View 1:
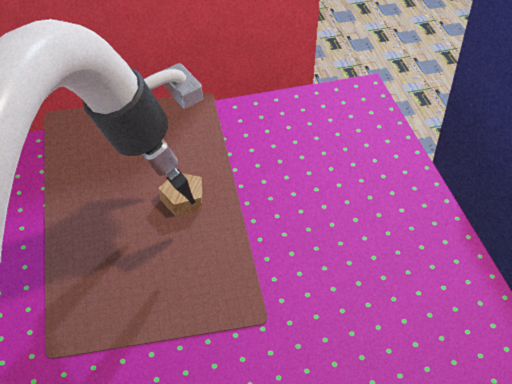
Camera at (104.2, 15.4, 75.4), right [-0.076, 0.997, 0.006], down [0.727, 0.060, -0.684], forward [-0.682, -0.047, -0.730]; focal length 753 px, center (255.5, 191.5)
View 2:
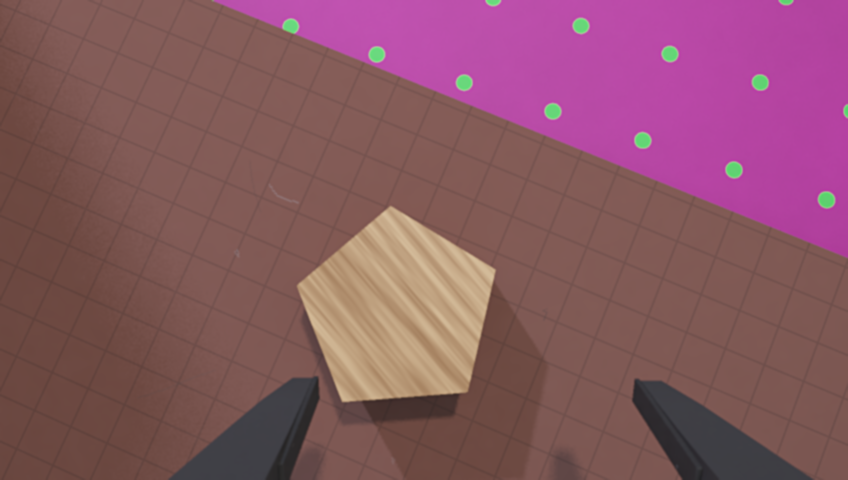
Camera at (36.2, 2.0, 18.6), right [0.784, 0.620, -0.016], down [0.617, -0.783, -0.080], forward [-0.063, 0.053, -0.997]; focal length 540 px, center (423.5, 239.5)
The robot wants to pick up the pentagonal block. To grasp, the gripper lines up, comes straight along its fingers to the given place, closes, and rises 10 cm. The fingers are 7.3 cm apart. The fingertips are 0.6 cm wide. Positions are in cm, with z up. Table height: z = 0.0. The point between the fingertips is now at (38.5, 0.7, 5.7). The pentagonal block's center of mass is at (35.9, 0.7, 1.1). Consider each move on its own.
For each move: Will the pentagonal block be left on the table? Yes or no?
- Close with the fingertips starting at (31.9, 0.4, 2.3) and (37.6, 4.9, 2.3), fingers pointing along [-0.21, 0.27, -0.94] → Yes
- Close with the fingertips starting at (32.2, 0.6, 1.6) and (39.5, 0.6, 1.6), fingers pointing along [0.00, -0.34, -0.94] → No
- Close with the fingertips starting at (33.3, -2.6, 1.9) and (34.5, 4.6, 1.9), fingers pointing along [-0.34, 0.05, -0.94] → No
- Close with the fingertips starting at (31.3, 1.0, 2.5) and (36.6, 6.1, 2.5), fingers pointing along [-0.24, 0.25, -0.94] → Yes
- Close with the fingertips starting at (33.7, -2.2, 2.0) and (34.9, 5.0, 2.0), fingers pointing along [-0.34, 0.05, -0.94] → No
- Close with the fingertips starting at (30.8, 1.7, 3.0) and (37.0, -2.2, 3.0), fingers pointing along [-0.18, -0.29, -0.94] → Yes
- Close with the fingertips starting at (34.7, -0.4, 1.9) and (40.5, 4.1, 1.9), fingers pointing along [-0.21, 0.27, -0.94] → Yes
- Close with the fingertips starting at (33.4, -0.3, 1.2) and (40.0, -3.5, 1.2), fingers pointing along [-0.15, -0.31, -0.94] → Yes
